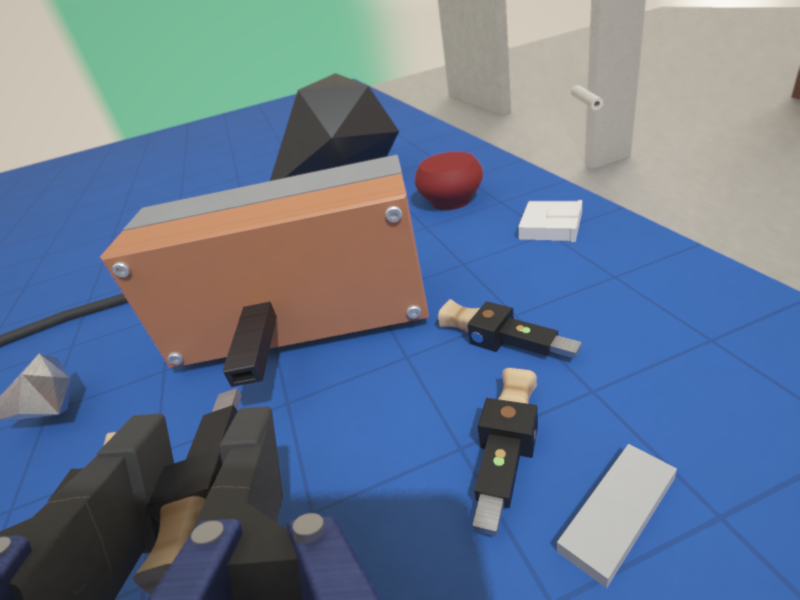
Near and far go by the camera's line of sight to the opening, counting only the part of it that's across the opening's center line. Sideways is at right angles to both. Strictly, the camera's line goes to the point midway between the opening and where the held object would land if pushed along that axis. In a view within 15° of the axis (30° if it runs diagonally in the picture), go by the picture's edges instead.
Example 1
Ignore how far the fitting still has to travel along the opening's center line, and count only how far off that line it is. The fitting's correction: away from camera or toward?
Away from the camera.
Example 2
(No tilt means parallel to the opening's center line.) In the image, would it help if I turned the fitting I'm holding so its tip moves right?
No
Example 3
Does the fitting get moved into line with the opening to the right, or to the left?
right
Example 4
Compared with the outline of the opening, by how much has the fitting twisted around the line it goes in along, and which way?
Anticlockwise, 9.5°.
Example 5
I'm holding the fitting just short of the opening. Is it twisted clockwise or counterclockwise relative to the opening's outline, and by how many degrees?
Counterclockwise, 9.5 degrees.
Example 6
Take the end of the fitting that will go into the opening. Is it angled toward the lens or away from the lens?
Away from the lens
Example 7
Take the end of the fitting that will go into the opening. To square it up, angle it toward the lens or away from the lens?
Toward the lens
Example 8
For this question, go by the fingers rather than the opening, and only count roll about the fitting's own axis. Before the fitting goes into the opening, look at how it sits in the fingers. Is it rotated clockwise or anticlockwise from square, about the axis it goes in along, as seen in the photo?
It's rotated anticlockwise from square.
